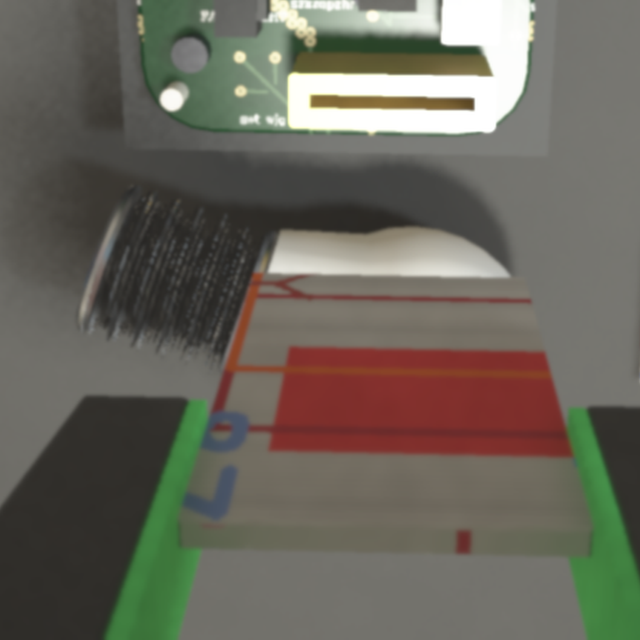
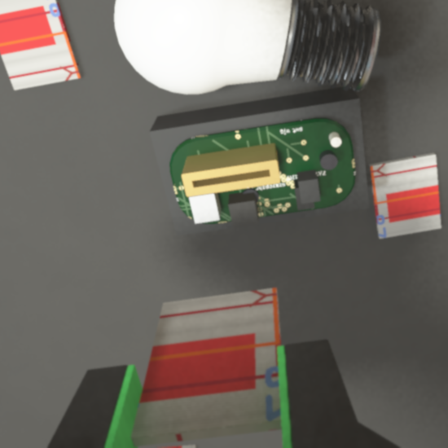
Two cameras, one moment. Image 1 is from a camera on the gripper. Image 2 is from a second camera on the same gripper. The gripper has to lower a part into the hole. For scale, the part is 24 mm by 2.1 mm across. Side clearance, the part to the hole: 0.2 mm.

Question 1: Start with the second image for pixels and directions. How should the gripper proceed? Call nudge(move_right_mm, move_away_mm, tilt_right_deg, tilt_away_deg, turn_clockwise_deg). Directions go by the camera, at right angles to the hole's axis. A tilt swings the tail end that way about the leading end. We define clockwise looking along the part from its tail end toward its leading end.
nudge(0.0, 0.0, 0, 0, 0)
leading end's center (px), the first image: (389, 284)
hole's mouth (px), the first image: (392, 102)
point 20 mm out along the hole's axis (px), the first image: (391, 147)
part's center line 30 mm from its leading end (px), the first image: (385, 516)
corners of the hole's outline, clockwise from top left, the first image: (308, 93), (476, 96), (475, 112), (308, 109)
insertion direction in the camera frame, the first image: [0.02, -0.27, 0.96]
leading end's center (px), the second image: (220, 298)
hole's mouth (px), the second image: (231, 178)
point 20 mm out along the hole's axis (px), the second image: (228, 210)
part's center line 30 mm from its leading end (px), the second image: (209, 422)
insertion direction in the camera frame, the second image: [0.00, -0.40, 0.92]
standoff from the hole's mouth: 57.3 mm
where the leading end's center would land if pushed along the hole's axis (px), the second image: (231, 178)
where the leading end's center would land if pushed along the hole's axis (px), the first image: (392, 102)

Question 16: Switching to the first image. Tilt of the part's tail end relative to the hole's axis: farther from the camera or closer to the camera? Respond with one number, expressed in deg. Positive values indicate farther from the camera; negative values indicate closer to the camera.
0
